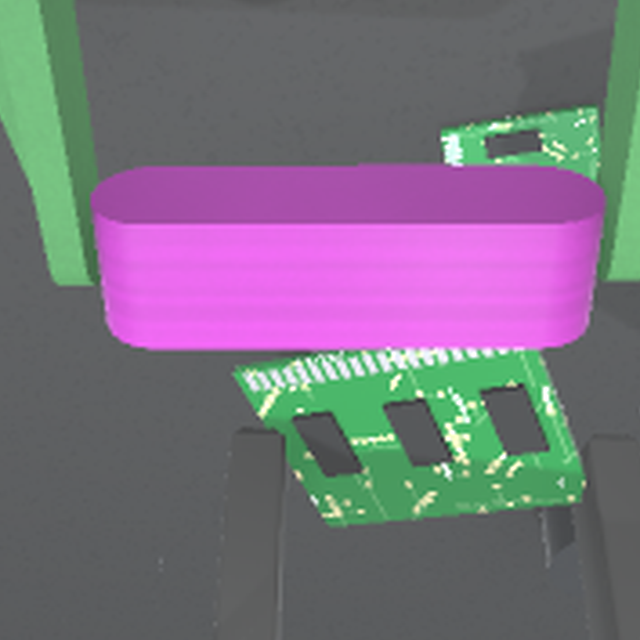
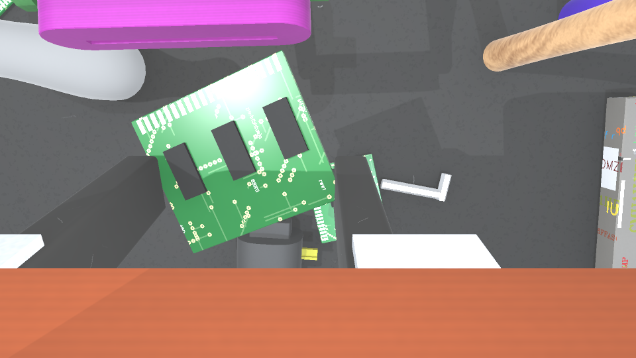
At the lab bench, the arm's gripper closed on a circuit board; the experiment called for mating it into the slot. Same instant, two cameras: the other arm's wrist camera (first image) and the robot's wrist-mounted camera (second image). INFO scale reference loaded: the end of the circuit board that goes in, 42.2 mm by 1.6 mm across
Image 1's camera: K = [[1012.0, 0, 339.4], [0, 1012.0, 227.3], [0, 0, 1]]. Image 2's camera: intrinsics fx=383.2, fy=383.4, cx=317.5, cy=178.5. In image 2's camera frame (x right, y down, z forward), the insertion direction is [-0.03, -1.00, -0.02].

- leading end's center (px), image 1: (373, 347)
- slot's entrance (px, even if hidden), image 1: (350, 307)
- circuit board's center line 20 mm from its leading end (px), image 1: (420, 441)
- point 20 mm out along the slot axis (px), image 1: (350, 429)
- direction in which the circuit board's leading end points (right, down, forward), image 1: [-0.36, -0.75, -0.55]
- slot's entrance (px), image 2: (182, 40)
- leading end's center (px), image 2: (204, 87)
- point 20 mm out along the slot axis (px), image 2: (185, 128)
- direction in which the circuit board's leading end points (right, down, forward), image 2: [-0.39, -0.91, -0.12]
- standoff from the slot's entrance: 0.0098 m
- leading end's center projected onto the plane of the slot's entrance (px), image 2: (202, 46)
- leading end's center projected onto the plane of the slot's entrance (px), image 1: (374, 286)
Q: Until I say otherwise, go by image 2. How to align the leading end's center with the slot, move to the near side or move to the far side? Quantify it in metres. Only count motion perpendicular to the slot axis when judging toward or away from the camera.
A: 0.0036 m to the near side
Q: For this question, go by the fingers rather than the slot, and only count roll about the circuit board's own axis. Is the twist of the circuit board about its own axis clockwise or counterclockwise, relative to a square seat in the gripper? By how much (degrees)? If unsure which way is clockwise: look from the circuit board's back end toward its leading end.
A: 9° counterclockwise
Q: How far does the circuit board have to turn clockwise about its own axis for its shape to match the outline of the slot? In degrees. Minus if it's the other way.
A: 10
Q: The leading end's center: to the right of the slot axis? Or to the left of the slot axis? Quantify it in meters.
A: 0.0044 m right
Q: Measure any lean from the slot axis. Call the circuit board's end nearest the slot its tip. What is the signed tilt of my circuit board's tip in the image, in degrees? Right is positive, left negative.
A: -22°
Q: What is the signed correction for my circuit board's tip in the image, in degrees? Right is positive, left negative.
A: 22°
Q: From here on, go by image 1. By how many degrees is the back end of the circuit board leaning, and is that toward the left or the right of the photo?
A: 21°, toward the right.
